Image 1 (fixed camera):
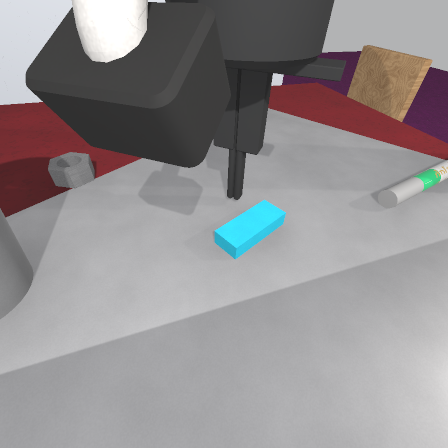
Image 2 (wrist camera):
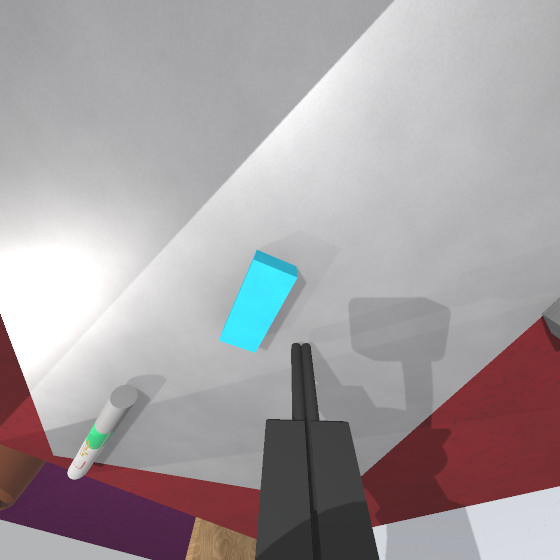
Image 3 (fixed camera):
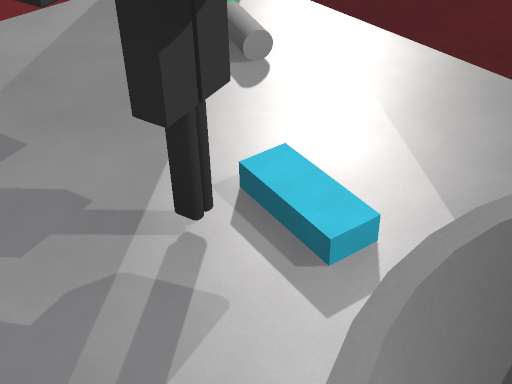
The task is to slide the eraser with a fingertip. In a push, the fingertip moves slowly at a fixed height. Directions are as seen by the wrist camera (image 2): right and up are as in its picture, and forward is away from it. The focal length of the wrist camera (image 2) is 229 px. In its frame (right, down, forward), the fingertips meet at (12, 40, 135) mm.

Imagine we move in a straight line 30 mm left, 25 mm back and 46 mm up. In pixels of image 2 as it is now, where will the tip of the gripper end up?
(242, 268)

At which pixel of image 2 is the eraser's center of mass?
(255, 305)

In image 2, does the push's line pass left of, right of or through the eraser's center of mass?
Right of it

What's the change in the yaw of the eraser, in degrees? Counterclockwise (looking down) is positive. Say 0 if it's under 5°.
34

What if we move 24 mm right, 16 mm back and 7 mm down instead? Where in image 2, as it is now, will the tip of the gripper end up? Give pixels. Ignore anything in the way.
(350, 371)
